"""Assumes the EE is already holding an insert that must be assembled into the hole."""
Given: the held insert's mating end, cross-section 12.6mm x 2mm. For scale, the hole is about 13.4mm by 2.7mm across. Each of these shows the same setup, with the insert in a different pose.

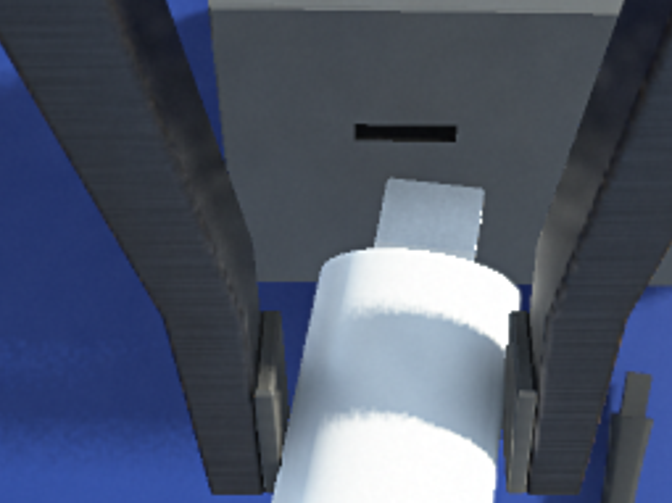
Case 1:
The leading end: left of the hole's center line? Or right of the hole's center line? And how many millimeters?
right, 4 mm
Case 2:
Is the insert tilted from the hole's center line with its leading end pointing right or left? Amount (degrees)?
right, 9 degrees
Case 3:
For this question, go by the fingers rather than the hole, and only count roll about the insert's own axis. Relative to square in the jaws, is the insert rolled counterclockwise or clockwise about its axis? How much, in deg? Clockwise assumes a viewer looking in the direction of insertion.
counterclockwise, 1 degree
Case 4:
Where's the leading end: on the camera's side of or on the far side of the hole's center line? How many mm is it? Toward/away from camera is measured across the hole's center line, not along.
far side, 3 mm
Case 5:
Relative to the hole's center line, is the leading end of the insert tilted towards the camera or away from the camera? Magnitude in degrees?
towards, 13 degrees
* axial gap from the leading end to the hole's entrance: 8 mm

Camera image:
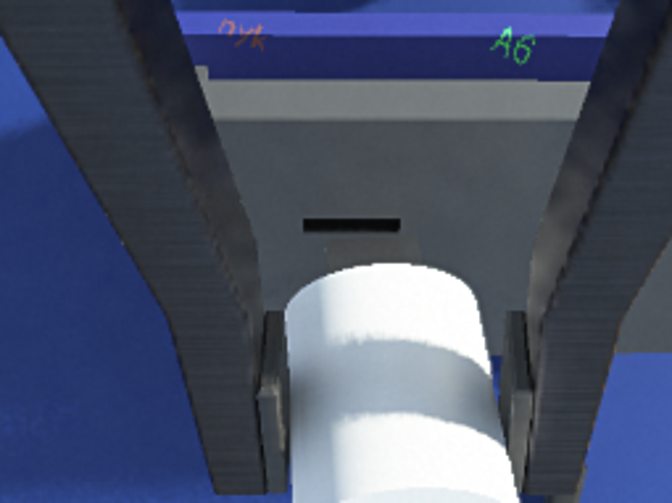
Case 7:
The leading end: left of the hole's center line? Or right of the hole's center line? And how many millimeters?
right, 3 mm
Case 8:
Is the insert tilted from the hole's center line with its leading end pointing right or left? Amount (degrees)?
left, 2 degrees
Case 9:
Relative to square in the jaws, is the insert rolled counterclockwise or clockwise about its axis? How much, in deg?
0 degrees
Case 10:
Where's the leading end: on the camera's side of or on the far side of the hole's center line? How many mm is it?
far side, 1 mm
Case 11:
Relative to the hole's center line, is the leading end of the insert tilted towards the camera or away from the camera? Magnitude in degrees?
away, 7 degrees
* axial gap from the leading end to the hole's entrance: 2 mm

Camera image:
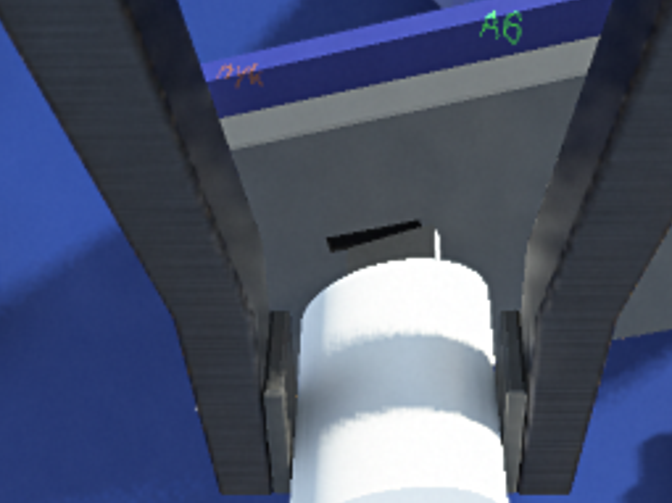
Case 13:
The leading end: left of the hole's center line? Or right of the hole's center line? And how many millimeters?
right, 3 mm
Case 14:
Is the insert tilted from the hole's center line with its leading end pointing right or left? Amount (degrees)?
0 degrees
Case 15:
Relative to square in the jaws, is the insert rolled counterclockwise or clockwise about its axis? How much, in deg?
counterclockwise, 19 degrees
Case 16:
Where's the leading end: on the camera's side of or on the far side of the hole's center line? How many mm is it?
0 mm
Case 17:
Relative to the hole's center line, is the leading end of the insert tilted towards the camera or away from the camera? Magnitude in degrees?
away, 2 degrees
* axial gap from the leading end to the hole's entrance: 1 mm

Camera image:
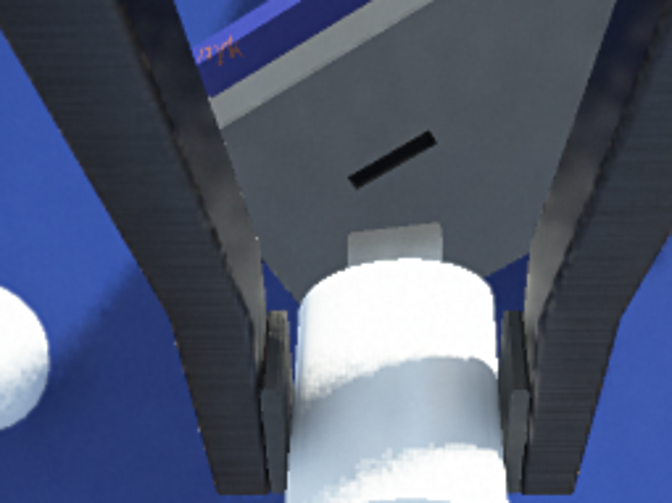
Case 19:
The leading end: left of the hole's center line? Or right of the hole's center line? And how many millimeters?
left, 3 mm
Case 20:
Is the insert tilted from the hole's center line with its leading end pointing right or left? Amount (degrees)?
right, 12 degrees
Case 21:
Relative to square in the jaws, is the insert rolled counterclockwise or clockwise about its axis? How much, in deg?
counterclockwise, 8 degrees
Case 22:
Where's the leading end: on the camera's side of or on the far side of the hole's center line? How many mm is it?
far side, 3 mm
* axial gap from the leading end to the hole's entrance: 12 mm

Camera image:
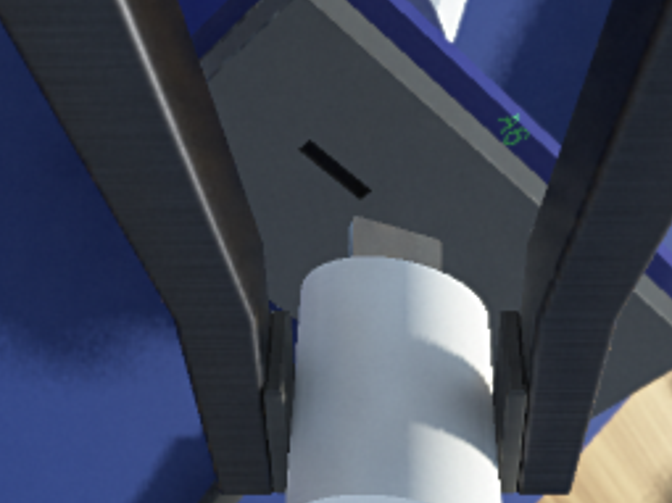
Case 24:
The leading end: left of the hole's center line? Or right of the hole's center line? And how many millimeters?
right, 9 mm
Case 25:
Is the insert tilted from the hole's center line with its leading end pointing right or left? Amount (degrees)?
0 degrees
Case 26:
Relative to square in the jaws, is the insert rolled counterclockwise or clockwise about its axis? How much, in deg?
clockwise, 20 degrees
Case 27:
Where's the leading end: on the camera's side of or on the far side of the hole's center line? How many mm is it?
camera's side, 9 mm
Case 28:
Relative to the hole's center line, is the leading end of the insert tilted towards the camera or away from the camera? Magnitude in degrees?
0 degrees
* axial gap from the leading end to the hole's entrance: 26 mm

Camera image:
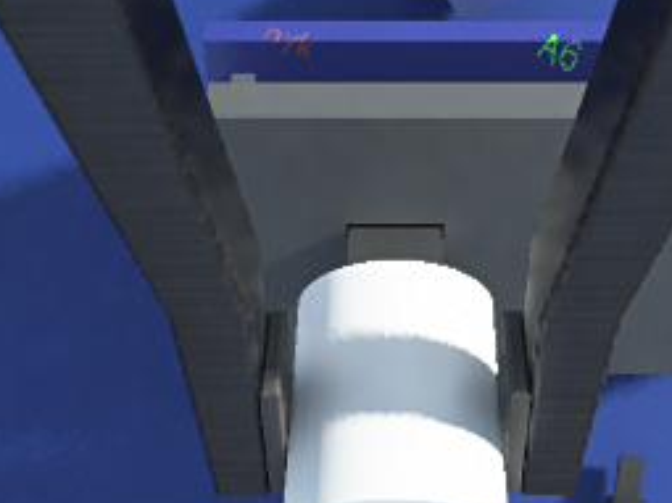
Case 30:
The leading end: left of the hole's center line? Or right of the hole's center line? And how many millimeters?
0 mm
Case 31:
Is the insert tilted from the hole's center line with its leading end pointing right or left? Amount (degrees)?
0 degrees
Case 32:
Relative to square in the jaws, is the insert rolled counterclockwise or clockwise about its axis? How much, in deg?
0 degrees
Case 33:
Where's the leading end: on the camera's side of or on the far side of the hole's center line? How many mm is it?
0 mm
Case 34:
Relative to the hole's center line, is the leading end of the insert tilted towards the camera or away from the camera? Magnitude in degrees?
0 degrees
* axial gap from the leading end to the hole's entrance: 0 mm

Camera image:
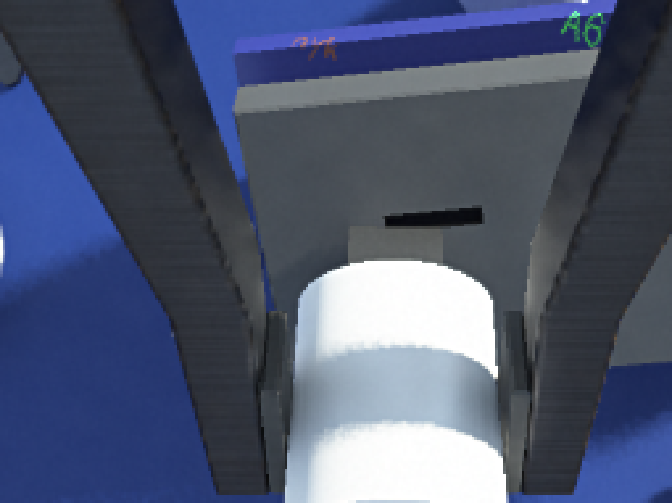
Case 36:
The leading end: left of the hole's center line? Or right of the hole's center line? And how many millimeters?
left, 5 mm
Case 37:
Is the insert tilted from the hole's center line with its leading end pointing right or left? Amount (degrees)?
left, 1 degree
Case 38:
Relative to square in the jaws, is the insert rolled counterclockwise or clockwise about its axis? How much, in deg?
clockwise, 1 degree
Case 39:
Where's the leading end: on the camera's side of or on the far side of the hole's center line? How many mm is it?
far side, 2 mm
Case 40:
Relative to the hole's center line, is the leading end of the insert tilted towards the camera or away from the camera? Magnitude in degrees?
towards, 8 degrees
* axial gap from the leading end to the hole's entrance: 0 mm

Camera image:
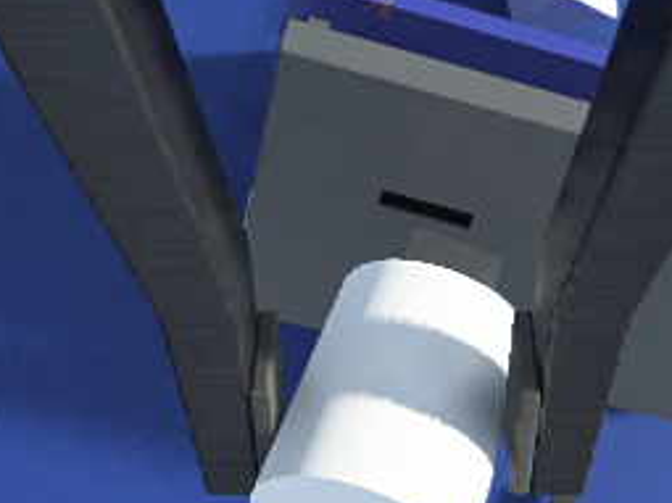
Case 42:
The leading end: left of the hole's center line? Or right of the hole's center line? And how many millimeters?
right, 5 mm
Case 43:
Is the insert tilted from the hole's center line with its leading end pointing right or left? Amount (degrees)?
right, 7 degrees
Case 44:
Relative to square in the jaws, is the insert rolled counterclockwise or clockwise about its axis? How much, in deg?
clockwise, 14 degrees
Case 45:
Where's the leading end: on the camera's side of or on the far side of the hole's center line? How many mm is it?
far side, 1 mm
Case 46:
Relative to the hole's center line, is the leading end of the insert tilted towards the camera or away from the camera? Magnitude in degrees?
away, 1 degree
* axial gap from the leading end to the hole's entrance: 6 mm
